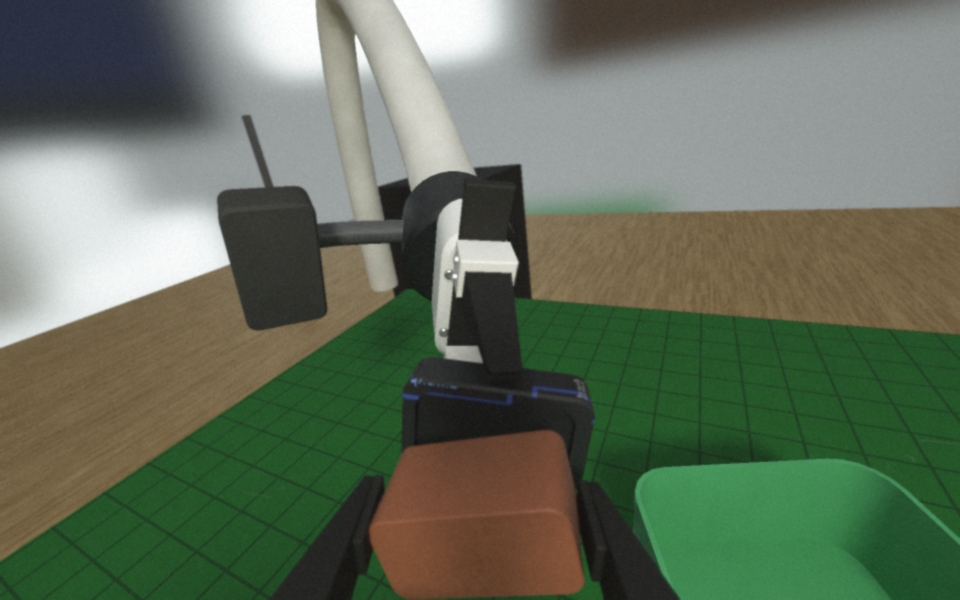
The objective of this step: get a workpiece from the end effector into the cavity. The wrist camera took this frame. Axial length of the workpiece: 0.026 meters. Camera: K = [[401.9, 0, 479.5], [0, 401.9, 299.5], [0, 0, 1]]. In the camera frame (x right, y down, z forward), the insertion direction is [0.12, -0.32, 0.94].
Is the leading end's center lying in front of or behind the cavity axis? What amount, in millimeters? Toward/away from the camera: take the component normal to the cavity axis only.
behind, 3 mm
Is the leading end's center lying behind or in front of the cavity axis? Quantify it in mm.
behind, 3 mm
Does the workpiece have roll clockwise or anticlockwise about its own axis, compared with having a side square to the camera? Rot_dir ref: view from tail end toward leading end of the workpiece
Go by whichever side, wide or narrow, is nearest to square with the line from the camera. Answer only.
anticlockwise
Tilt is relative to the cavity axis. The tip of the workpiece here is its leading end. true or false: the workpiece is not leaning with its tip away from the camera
true
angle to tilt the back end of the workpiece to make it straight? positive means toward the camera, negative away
+3°
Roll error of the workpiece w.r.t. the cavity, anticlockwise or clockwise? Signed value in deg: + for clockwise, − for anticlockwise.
-19
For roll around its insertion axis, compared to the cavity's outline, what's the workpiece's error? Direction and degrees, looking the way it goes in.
Counterclockwise 19°
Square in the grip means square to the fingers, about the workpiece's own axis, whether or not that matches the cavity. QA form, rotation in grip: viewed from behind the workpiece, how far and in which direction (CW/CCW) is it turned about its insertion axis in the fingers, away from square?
16° CCW
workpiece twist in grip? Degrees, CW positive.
-16°
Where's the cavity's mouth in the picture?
(491, 439)
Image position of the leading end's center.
(487, 474)
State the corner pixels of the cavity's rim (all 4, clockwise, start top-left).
(415, 390), (578, 412), (564, 486), (413, 464)
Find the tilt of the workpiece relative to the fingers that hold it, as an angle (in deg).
7°
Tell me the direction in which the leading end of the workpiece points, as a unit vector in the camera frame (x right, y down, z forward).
[0.14, -0.36, 0.92]
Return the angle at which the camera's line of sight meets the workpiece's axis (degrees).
45°
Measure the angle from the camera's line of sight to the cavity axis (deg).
38°
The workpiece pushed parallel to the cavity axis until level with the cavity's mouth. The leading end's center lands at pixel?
(490, 446)
